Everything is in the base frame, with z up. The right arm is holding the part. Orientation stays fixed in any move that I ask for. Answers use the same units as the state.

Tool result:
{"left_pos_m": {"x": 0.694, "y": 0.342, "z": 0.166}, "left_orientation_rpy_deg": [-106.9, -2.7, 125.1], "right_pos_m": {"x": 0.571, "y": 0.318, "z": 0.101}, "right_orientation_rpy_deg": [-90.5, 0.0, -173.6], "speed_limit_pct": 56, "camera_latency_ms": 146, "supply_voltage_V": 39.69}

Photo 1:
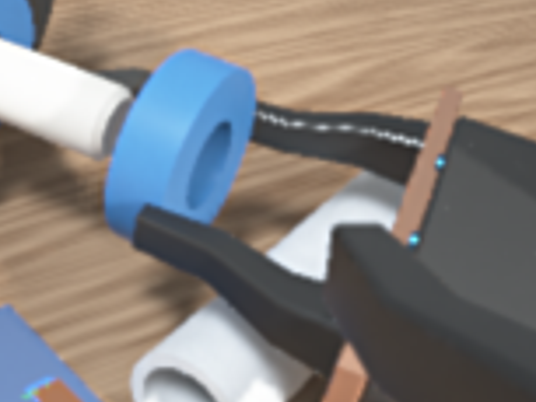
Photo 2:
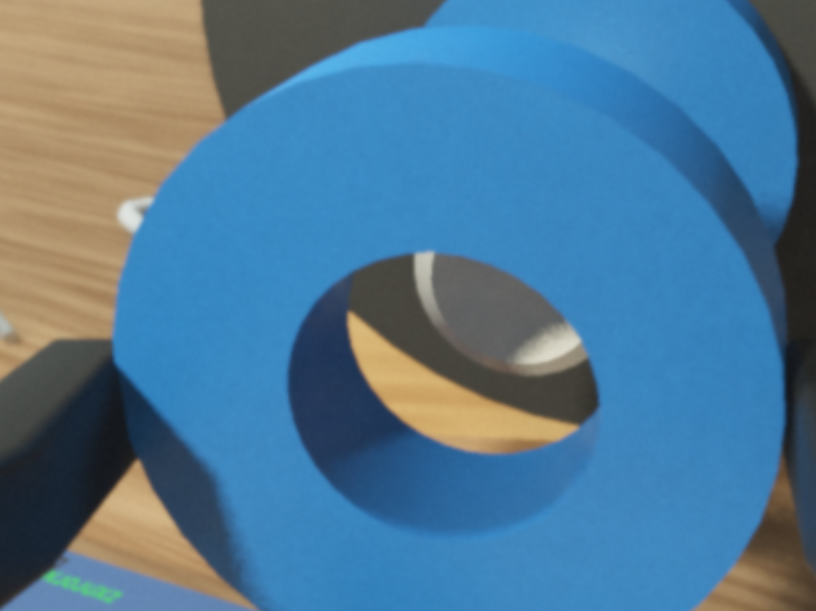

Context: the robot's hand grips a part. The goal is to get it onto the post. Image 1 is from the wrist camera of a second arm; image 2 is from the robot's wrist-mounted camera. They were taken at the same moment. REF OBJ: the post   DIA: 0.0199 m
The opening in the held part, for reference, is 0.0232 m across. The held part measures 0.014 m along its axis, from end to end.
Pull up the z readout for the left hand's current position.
0.166
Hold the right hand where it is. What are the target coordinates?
{"x": 0.571, "y": 0.318, "z": 0.101}
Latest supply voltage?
39.69 V
